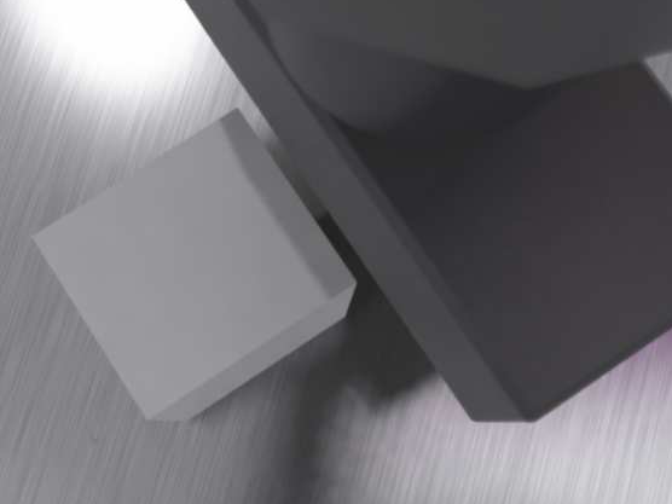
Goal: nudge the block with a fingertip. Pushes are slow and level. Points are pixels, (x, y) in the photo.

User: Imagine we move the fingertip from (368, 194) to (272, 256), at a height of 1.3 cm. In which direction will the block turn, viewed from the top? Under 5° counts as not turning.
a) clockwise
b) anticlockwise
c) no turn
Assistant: c
